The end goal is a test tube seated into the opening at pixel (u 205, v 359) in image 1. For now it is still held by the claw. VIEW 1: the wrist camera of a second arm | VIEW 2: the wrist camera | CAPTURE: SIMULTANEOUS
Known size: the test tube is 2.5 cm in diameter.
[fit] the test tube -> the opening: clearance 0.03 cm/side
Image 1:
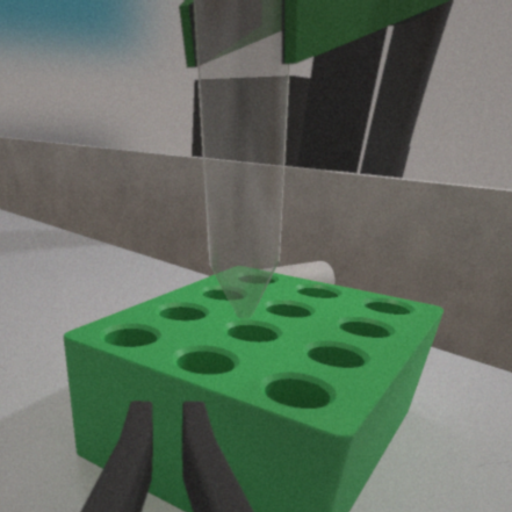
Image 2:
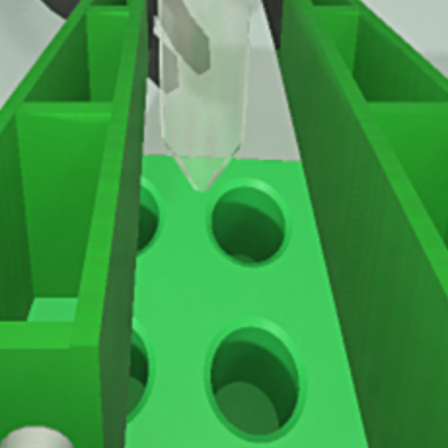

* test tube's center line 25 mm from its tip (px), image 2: (202, 124)
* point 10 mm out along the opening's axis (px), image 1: (207, 337)
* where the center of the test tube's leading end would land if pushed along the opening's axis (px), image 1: (238, 369)
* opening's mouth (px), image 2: (248, 220)
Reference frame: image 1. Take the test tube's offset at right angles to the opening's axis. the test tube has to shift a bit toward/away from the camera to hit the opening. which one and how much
away, 8.0 mm
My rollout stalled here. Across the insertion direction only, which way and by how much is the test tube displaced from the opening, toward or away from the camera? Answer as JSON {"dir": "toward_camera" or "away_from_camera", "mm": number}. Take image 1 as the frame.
{"dir": "toward_camera", "mm": 8.0}
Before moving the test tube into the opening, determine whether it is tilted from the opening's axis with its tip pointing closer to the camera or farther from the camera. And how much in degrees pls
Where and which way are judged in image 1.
12° farther
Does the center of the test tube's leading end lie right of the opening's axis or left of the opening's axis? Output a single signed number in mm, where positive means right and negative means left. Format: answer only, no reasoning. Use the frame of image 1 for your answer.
14.3
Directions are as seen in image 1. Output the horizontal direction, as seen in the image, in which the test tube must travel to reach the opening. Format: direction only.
left
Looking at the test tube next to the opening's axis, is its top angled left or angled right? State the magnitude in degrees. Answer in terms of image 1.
6° left
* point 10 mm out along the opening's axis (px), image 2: (250, 206)
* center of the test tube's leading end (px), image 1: (244, 314)
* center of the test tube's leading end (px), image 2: (201, 183)
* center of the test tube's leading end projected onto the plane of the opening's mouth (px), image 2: (200, 218)
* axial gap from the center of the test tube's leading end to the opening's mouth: 24.0 mm
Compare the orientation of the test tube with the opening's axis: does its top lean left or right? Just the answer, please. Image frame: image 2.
left
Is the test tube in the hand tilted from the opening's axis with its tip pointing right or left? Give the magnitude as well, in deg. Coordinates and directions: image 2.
2° right
